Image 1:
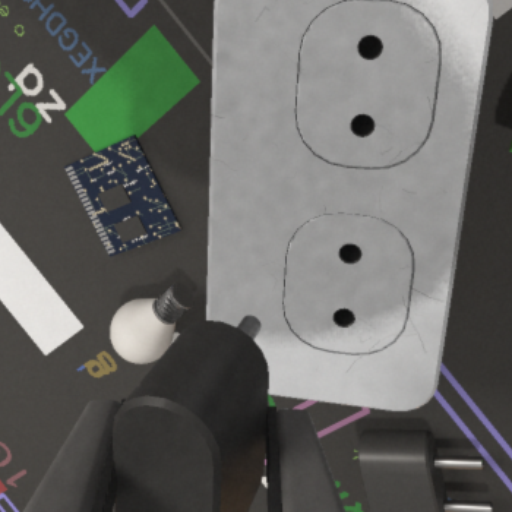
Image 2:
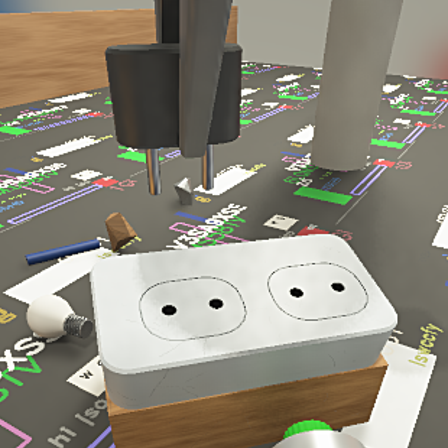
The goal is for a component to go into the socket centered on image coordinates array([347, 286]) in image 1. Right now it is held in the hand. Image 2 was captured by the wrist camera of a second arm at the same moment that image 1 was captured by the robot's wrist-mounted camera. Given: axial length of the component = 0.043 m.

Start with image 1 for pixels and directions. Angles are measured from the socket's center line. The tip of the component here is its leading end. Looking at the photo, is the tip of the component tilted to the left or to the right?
To the right.

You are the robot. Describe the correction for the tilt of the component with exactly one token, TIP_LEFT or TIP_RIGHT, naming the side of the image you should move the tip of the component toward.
TIP_LEFT

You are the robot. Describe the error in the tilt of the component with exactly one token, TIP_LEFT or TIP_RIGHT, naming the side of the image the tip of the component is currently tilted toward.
TIP_RIGHT

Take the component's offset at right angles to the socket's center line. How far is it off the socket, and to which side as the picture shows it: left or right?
20 mm to the left

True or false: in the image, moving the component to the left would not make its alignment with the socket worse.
False
